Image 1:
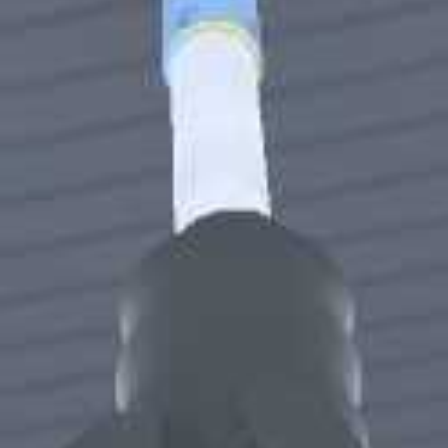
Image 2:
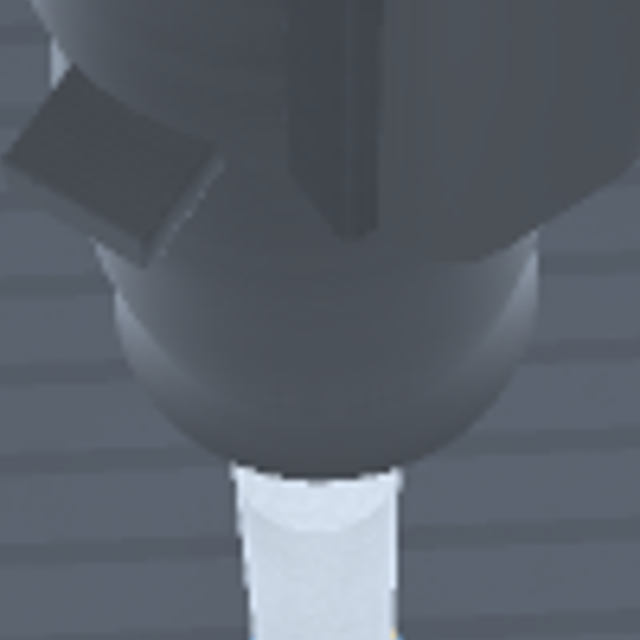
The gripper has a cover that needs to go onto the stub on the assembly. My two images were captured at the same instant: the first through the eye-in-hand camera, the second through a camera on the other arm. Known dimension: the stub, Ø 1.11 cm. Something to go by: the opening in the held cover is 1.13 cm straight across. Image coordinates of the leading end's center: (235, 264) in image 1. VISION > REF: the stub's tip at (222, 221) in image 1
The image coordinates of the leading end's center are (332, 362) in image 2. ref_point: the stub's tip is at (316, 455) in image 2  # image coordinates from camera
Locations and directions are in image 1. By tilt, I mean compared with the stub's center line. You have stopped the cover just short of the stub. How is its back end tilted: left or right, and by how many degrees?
Left, 2°

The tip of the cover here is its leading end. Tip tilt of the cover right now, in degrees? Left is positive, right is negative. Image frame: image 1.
-2°

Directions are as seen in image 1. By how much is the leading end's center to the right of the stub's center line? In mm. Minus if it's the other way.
1

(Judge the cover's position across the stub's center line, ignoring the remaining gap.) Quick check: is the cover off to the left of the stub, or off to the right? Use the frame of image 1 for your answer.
It's off to the right.

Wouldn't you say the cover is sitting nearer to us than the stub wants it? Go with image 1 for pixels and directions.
Yes
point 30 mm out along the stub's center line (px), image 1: (232, 386)
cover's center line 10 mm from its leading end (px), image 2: (324, 278)
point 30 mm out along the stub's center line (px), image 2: (304, 192)
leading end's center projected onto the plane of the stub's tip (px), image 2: (334, 442)
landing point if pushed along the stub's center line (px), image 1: (232, 212)
